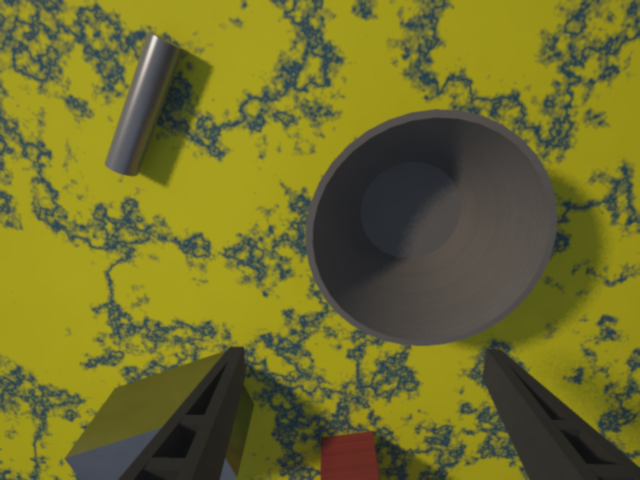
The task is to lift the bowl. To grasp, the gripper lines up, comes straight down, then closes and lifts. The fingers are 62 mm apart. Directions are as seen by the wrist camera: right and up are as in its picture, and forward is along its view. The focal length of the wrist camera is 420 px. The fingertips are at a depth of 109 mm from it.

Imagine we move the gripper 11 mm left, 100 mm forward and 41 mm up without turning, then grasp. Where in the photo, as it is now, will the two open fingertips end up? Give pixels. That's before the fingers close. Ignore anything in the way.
[259, 220] and [383, 221]

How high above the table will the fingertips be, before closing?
45 mm

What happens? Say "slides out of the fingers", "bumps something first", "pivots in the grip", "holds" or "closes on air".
pivots in the grip
